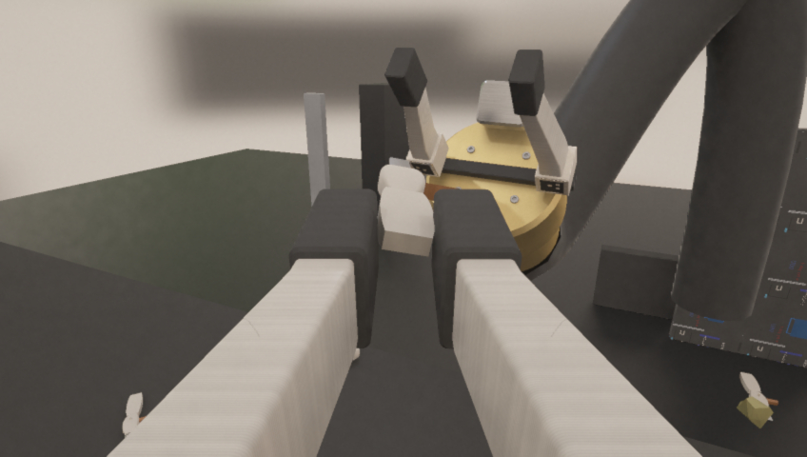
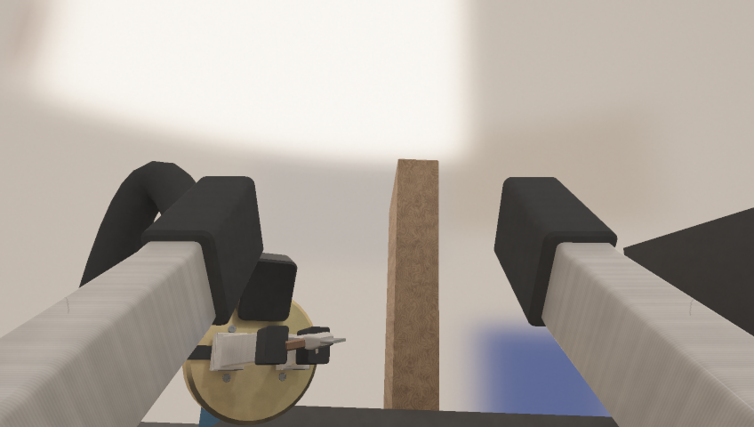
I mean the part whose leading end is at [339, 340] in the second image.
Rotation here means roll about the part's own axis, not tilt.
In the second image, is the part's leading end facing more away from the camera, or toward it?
toward
